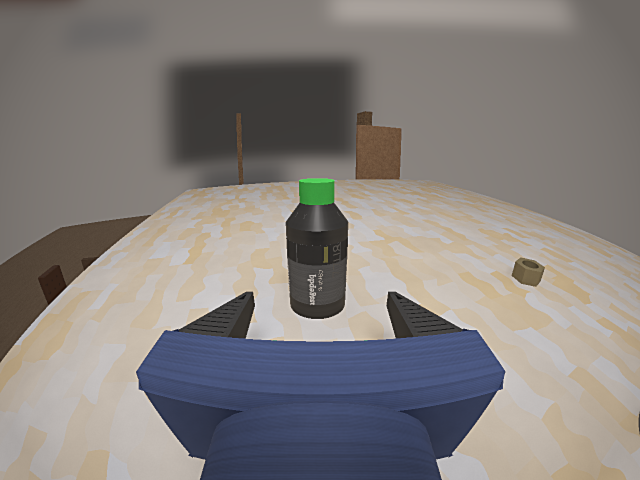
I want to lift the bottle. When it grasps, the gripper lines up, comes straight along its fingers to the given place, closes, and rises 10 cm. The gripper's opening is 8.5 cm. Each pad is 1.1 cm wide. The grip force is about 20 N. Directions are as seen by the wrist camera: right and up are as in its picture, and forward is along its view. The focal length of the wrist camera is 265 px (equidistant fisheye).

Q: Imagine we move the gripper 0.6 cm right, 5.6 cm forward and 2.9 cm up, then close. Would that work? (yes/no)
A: yes
